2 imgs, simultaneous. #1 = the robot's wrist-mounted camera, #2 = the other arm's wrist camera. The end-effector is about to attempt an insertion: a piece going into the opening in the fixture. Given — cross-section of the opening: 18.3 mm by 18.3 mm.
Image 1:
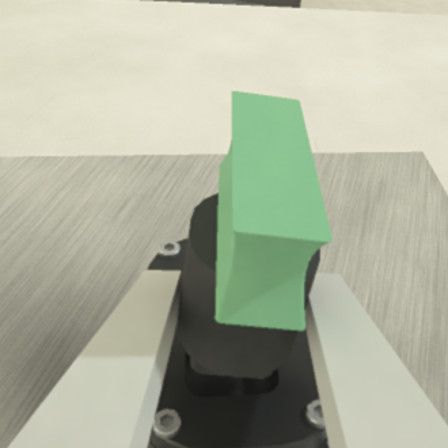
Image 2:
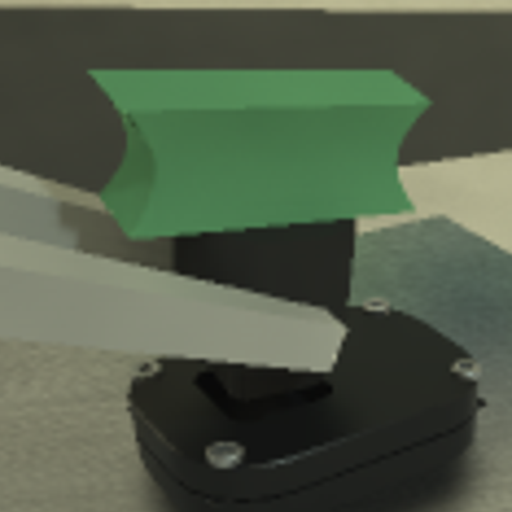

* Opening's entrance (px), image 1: (230, 355)
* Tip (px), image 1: (231, 344)
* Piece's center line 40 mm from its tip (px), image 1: (267, 178)
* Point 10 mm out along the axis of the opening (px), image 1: (232, 323)
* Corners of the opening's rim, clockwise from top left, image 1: (184, 321), (269, 317), (281, 392), (185, 398)
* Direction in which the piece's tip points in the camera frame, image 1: [-0.17, 0.83, 0.53]
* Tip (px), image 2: (261, 366)
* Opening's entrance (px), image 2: (263, 384)
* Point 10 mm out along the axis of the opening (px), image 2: (257, 330)
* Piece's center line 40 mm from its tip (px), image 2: (269, 124)
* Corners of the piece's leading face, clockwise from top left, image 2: (197, 349), (285, 335), (325, 384), (235, 402)
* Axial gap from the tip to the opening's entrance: 3.4 mm
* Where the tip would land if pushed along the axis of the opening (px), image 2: (263, 384)
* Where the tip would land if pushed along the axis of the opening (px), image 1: (230, 355)
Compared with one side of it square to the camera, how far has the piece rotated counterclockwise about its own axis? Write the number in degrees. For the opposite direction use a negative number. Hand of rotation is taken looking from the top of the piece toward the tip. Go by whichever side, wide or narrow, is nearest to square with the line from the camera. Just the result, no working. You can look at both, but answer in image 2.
24.8
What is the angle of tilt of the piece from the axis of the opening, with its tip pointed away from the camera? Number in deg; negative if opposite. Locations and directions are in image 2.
4.6
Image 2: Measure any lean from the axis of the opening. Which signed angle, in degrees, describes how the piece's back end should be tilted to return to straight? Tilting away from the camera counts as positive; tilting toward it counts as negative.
+4.6°
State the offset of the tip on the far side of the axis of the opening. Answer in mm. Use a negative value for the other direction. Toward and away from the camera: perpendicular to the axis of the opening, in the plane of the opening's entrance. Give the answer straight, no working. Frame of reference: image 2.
0.0
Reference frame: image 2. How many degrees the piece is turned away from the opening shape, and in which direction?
4.3° clockwise
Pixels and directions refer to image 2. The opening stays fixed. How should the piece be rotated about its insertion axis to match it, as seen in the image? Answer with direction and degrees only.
counterclockwise 4.3 degrees
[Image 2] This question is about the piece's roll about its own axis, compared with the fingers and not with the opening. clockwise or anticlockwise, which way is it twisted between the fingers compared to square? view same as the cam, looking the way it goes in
anticlockwise
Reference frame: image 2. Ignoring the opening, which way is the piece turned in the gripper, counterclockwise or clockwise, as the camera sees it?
It's turned counterclockwise in the gripper.
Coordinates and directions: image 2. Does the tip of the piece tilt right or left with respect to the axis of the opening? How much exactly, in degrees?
Left, 6.5°
